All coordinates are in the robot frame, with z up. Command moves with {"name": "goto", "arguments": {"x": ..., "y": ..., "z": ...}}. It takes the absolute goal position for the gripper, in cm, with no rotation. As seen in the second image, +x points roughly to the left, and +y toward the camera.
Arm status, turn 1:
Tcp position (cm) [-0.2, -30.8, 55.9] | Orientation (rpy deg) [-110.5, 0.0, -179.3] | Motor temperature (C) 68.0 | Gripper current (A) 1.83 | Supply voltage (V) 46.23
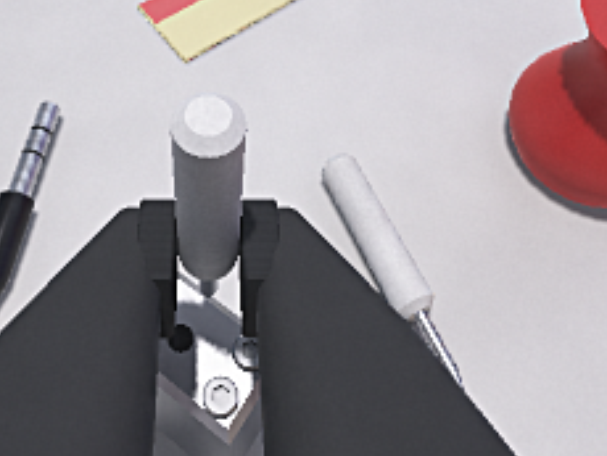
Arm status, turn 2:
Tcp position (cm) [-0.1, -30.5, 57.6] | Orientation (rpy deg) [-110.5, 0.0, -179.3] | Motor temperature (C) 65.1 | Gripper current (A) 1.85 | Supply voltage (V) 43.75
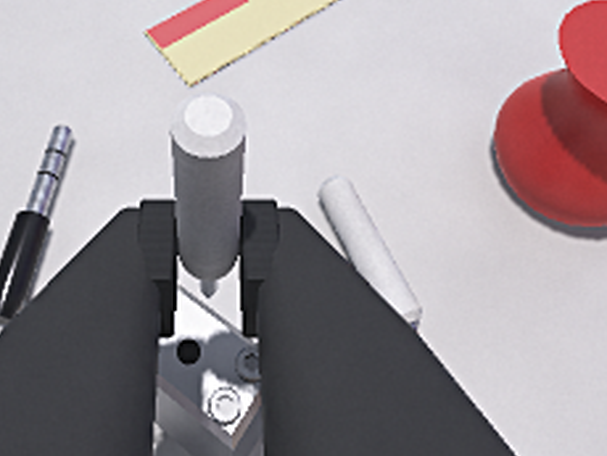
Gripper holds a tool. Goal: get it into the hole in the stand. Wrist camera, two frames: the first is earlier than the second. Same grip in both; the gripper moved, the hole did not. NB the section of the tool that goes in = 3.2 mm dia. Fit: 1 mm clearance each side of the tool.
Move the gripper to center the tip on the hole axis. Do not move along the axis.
{"name": "goto", "arguments": {"x": 0.3, "y": -30.3, "z": 57.6}}

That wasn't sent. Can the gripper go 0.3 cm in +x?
{"name": "goto", "arguments": {"x": 0.2, "y": -30.5, "z": 57.6}}
